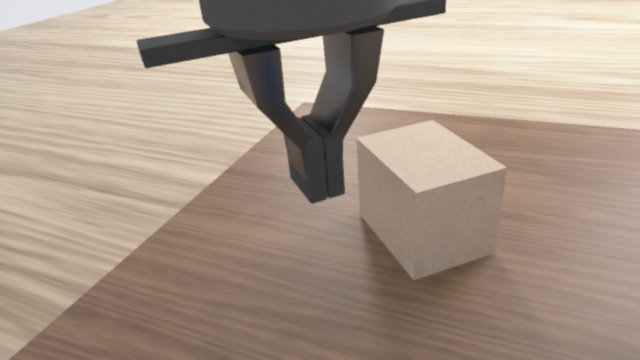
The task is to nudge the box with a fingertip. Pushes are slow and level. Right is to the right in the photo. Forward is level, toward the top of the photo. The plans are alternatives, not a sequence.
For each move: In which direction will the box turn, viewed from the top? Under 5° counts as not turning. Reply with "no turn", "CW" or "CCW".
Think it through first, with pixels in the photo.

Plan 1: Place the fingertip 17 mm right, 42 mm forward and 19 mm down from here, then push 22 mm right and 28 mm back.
Center of mass: [423, 193]
Path: [353, 173] to [404, 199]
Looking along the push, its line passes 29 mm right of the center of mass.
Pushing on the right turns it counterclockwise.
Answer: CCW

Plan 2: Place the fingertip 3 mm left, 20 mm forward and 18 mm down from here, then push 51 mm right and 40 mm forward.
Center of mass: [423, 193]
Path: [314, 196] to [407, 151]
Looking along the push, its line passes 18 mm left of the center of mass.
Pushing on the left turns it clockwise.
Answer: CW

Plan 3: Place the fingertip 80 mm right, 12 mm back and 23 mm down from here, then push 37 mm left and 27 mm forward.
Center of mass: [423, 193]
Path: [507, 234] to [409, 204]
Looking along the push, its line passes 29 mm left of the center of mass.
Pushing on the left turns it clockwise.
Answer: CW

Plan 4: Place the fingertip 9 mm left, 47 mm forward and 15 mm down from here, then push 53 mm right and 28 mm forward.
Center of mass: [423, 193]
Path: [302, 163] to [394, 134]
Looking along the push, its line passes 35 mm left of the center of mass.
Pushing on the left turns it clockwise.
Answer: CW
